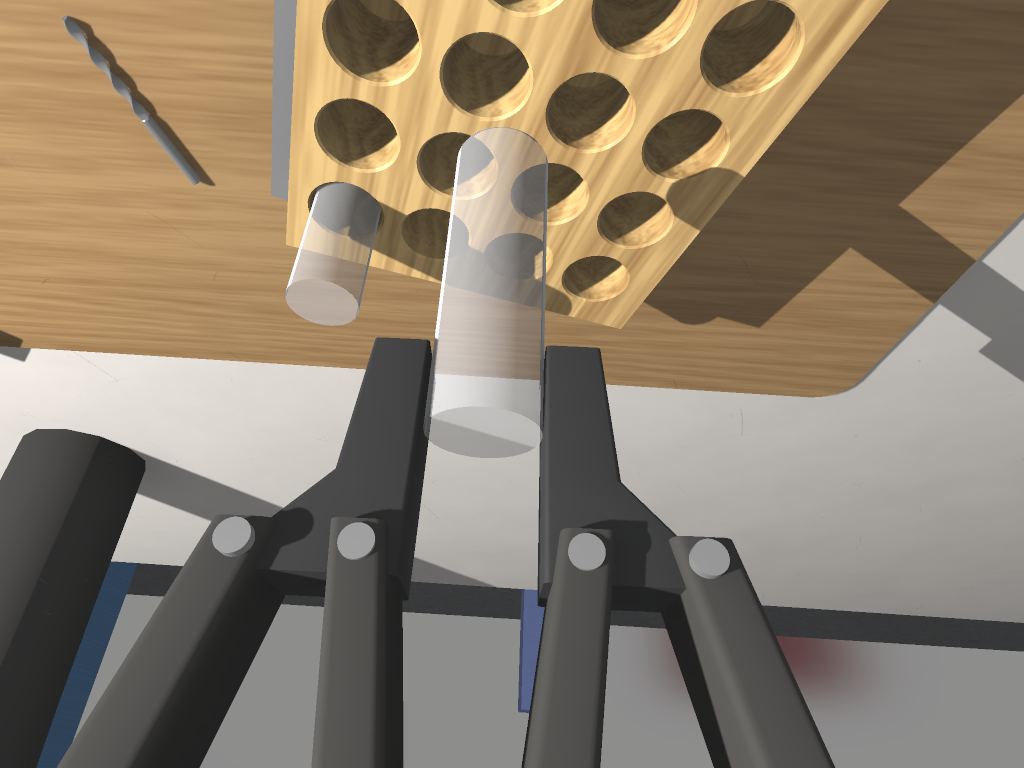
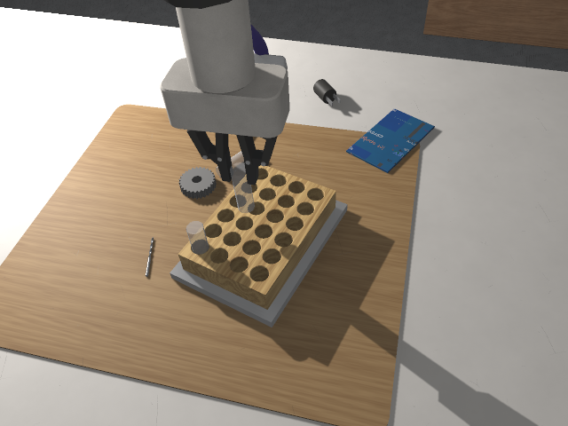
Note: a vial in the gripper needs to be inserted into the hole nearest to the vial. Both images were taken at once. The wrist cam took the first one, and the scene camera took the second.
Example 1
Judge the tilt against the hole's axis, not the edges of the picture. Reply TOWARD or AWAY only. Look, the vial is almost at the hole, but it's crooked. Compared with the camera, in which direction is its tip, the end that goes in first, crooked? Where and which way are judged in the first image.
TOWARD
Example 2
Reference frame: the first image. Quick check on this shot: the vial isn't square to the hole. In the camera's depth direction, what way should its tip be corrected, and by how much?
Away from the camera, 3°
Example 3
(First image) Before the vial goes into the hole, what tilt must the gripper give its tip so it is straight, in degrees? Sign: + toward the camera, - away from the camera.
-3°
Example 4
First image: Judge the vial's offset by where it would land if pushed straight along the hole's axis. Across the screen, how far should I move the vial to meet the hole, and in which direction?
4.9 mm to the left
